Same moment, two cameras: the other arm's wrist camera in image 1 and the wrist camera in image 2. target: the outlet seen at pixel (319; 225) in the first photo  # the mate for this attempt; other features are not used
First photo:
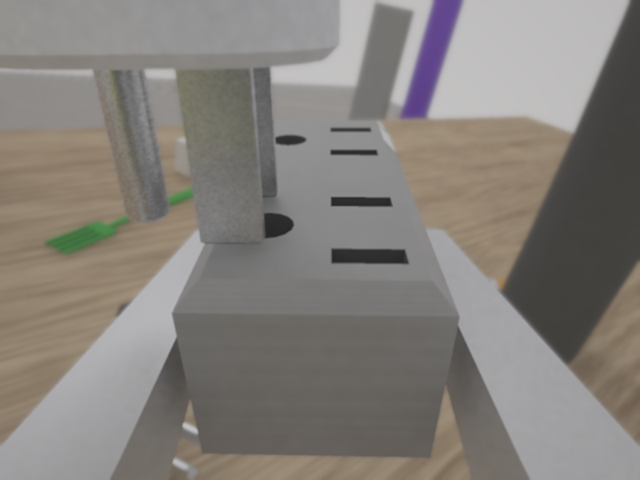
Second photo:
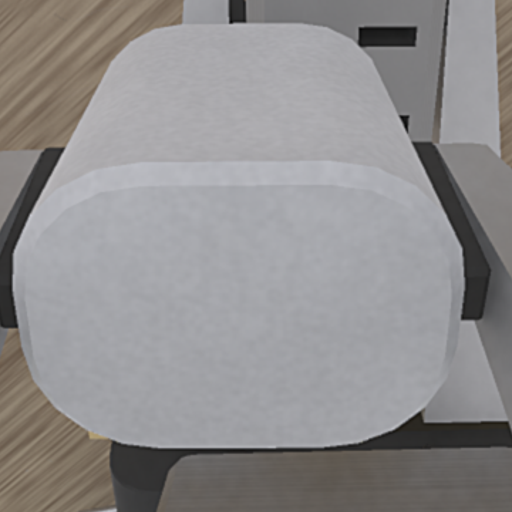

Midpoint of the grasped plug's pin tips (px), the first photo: (199, 216)
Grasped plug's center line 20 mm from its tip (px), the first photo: (171, 21)
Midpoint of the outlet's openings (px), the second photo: (345, 82)
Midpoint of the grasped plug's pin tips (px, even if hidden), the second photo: (243, 78)
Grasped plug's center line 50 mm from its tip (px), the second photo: (238, 297)
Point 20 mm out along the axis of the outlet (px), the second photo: (367, 150)
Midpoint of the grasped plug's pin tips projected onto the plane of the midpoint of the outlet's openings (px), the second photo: (243, 76)
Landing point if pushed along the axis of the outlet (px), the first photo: (200, 220)
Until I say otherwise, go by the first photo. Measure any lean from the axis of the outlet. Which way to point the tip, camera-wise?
Away from the camera.
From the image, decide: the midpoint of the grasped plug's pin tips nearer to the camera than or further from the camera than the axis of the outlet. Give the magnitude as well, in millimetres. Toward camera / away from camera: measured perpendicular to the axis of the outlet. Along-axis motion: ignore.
Further, 3.4 mm
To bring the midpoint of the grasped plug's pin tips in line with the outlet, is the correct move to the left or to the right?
Right
